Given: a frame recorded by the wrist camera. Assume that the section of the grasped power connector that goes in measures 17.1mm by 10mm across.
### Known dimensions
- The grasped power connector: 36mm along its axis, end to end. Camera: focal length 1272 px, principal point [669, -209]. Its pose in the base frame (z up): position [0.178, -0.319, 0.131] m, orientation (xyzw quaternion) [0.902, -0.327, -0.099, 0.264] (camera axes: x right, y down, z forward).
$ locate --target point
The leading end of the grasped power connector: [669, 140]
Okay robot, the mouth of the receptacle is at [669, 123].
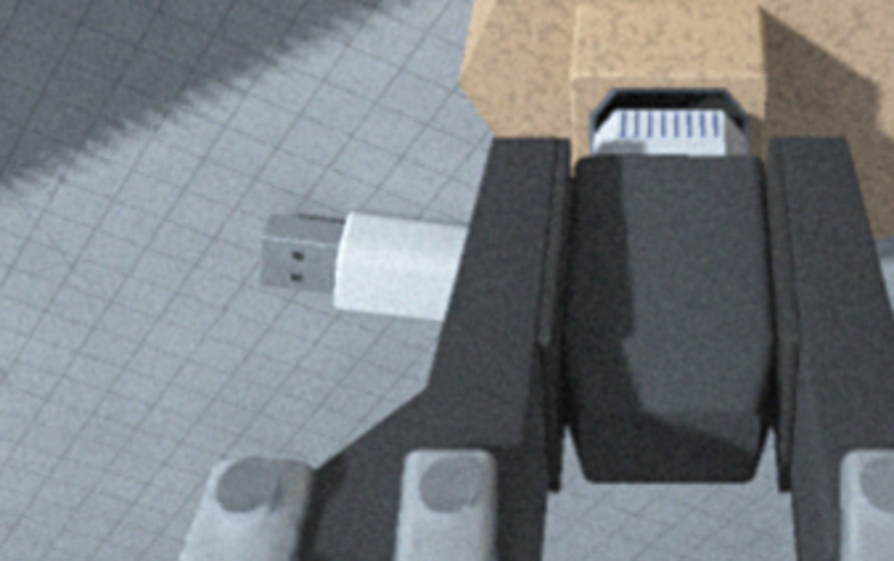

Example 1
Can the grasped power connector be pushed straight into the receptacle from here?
Yes. It's lined up and straight, so slide it straight in.
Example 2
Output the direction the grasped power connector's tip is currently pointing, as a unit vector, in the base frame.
[0.00, 0.00, -1.00]
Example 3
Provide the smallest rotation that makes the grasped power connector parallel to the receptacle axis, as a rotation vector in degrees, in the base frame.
[0, 0, 0]
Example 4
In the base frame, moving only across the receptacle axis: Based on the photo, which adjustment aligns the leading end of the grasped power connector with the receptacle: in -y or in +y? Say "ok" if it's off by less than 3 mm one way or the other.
ok
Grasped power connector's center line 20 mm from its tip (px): [669, 292]
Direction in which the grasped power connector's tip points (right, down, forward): [0.00, -0.54, 0.84]
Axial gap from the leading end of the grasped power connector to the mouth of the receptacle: 3 mm
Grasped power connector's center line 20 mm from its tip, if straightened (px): [668, 292]
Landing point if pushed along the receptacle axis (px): [669, 123]
